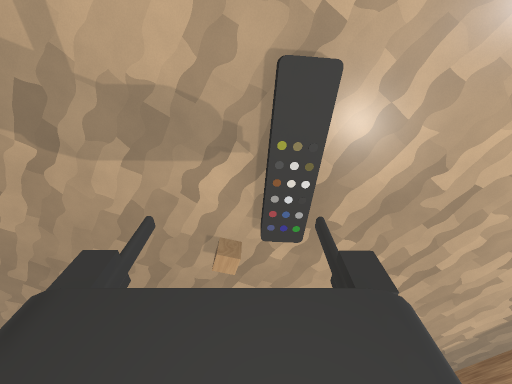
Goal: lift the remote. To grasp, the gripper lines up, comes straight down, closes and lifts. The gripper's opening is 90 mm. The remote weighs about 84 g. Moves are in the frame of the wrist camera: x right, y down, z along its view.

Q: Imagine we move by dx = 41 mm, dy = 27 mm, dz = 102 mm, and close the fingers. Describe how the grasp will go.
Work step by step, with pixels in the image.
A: Open fingertips: [240, 234] and [327, 234]
Their height above the table: 5 mm
Way in: clear.
The fingers overlap it by 12 mm from their tips.
They meet a corner or a slope.
That's too steep for friction to hold.
Answer: It slips out as the fingers close.

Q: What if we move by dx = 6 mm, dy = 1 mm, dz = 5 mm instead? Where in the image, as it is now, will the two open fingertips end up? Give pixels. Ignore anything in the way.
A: [169, 221] and [322, 222]

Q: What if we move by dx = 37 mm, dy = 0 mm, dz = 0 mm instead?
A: [221, 221] and [380, 221]

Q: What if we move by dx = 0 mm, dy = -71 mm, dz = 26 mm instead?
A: [173, 111] and [304, 112]

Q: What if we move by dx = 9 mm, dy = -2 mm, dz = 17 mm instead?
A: [181, 214] and [321, 215]

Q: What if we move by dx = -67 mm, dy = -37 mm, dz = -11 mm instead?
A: [15, 151] and [191, 153]

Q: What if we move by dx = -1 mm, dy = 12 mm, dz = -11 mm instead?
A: [144, 247] and [319, 247]

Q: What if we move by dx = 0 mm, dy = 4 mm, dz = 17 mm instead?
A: [167, 224] and [307, 224]
